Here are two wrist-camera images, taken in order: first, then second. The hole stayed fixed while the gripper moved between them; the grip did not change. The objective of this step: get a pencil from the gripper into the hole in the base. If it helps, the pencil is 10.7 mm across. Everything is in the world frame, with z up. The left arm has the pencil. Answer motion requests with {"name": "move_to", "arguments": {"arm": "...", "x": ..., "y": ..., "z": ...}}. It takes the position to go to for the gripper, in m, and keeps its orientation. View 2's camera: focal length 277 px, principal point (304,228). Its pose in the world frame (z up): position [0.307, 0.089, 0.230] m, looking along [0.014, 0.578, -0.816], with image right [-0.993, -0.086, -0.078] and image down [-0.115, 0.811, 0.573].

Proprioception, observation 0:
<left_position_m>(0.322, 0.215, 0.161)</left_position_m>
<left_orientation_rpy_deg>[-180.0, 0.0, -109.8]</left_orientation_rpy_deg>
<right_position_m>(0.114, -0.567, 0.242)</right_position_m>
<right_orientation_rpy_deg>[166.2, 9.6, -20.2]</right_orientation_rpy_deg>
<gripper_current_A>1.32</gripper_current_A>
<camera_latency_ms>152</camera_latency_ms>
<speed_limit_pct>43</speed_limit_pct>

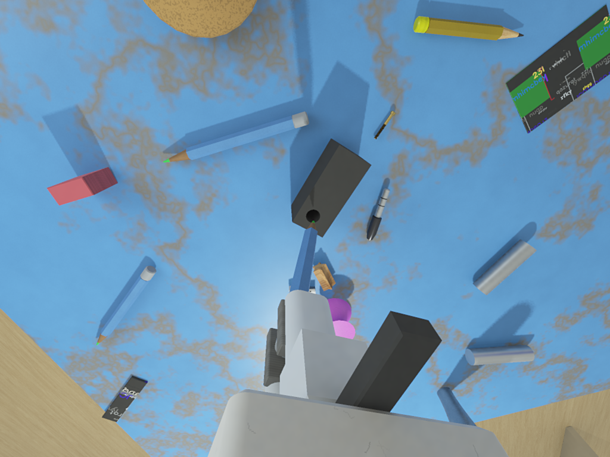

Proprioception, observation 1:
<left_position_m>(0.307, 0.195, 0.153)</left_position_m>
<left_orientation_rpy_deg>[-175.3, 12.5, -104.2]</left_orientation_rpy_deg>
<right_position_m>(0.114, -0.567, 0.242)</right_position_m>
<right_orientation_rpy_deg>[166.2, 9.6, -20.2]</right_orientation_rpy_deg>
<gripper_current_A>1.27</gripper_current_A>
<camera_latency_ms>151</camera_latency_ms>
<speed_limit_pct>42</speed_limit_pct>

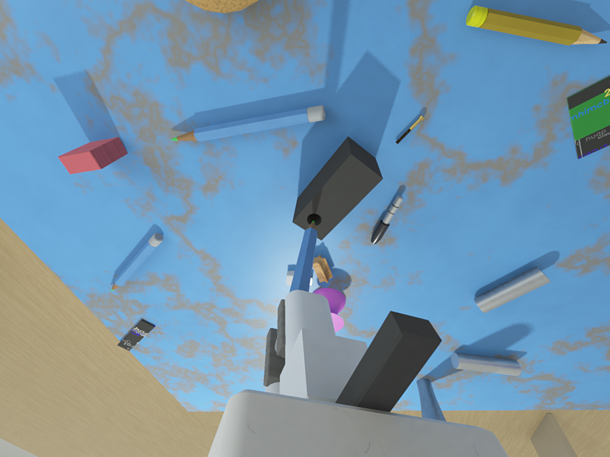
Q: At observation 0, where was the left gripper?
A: (0.322, 0.215, 0.161)

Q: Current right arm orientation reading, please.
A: [166.2, 9.6, -20.2]

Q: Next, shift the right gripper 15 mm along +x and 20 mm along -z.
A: {"name": "move_to", "arguments": {"arm": "right", "x": 0.129, "y": -0.567, "z": 0.222}}
